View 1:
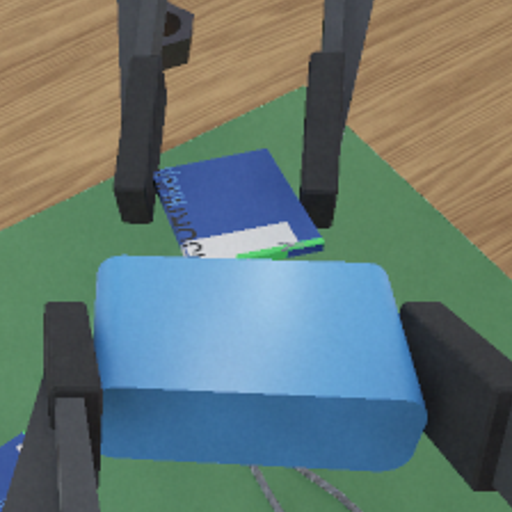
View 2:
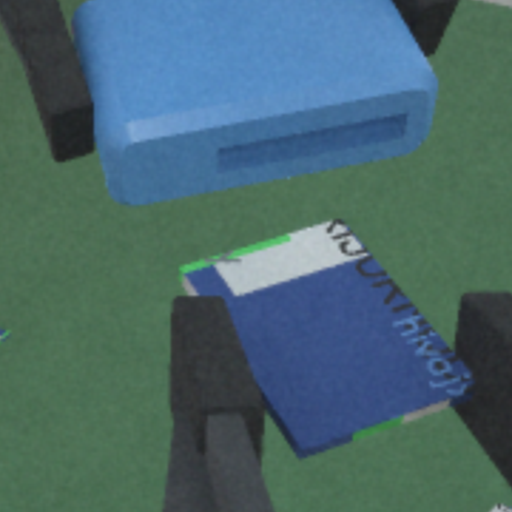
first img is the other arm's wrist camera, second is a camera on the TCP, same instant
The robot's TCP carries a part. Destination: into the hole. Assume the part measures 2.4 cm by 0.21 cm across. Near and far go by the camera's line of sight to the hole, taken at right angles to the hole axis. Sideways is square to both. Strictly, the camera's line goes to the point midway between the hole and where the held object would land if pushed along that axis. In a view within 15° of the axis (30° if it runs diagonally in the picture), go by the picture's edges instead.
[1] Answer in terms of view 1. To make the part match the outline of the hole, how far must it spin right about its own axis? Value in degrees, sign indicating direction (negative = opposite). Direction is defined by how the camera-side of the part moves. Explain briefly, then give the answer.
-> Across its leading end, its midline runs from (192, 273) to (324, 247)
Matched to the hole, that would run from (193, 267) to (323, 252)
So it's rolled about 6° left
=> 6

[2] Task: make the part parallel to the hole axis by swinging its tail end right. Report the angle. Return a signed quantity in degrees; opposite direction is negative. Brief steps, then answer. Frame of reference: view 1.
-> Leading end at (258, 260)
30 mm back along its center line: (211, 168)
If it were straight, that would be at (246, 167)
The difference has a component of 34.9 px left
At about 5.1 px/mm, that's 34.9 / 5.1 = 6.8 mm
Its tail end leans asin(6.8 / 30) = 13° that way, so its leading end points right
=> 13

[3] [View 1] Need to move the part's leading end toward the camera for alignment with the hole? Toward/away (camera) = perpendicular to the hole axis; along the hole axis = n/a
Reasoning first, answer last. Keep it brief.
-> View 1: leading end at (258, 260), hole at (203, 288)
View 2: leading end at (259, 247), hole at (311, 143)
Let g be the gap along the axis, d the offset away from view 1's camera, and s the offset to the right in view 1
s ≈ 9.6 mm
In view 1 it looks 4.3 mm out along the axis: 0.65 g - 0.76 d + 0.04 s = 4.3
In view 2 it looks 9.4 mm out along the axis: 0.7 g + 0.61 d - 0.38 s = 9.4
Solving: g = 13.3 mm, d = 6.2 mm
=> Yes
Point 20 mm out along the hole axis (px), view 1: (199, 217)
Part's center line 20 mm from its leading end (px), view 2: (338, 351)
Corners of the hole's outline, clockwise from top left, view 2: (217, 148), (408, 112), (404, 137), (217, 173)
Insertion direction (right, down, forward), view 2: [-0.15, -0.76, 0.63]
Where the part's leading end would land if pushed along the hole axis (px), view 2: (235, 180)
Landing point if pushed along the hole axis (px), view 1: (265, 309)
